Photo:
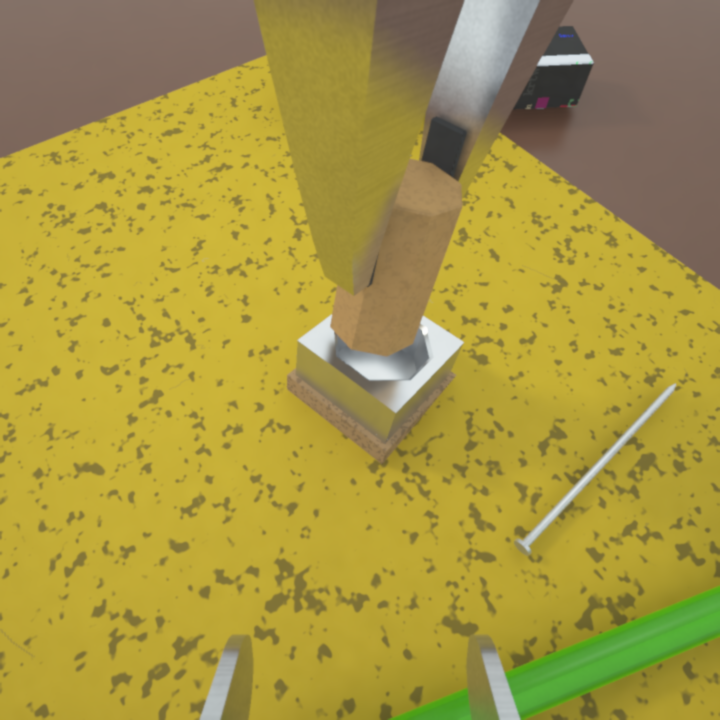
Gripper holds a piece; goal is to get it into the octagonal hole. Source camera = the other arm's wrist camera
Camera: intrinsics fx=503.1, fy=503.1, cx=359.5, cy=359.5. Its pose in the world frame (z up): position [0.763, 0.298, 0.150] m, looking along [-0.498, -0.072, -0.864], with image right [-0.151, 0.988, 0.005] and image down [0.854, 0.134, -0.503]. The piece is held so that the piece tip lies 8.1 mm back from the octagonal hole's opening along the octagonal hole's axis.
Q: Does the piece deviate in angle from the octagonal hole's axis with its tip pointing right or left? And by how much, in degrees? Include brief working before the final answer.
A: Tip at (372, 324)
30 mm back along its center line: (396, 237)
If it were straight, that would be at (392, 240)
The difference has a component of 3.0 px right
At about 4.1 px/mm, that's 3.0 / 4.1 = 0.7 mm
Its rear end leans asin(0.7 / 30) = 1° that way, so its tip points left
Final answer: left, 1 deg
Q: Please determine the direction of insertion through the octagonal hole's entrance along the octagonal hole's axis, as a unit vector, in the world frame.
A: [0.18, -0.11, -0.98]
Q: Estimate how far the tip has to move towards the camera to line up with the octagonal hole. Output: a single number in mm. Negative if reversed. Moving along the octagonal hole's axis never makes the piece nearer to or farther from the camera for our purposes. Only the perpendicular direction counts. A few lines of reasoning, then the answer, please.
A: Tip at (372, 324), octagonal hole at (383, 341)
Gap along the axis ≈ 8.1 mm
Pushed straight in, it lands at (368, 343)
Its miss has a component of 5.2 px towards the camera
Scale that way ≈ 2.44 px/mm
Offset = 5.2 / 2.44 = 2.1 mm
Final answer: -2.1
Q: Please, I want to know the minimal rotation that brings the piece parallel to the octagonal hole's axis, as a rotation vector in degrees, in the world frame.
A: [2, 3, 0]
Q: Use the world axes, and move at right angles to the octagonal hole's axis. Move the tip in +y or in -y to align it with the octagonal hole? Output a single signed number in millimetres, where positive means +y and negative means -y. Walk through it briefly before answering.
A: Move right ≈ 4.2 mm, along [0.07, 0.99, -0.10]
Move away from the camera ≈ 2.1 mm, along [-0.98, 0.05, -0.18]
y: 4.2 × 0.99 + 2.1 × 0.05 = 4.3 mm
Final answer: 4.3
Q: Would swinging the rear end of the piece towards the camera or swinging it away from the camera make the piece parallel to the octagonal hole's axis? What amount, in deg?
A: towards, 3 deg
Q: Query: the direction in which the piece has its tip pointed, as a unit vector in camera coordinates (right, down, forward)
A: [-0.17, 0.66, 0.73]
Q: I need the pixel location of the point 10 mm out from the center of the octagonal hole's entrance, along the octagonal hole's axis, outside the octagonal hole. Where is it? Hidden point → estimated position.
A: (389, 318)
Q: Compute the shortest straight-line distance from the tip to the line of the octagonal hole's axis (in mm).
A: 4.7 mm
